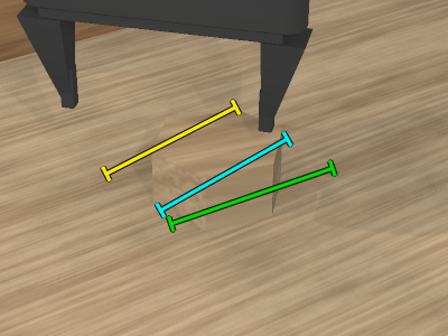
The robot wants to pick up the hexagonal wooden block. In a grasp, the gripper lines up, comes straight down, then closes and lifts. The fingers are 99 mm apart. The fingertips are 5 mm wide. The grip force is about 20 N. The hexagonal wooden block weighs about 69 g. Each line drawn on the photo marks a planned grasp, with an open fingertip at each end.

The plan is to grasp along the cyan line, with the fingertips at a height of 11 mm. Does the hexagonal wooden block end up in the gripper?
Yes
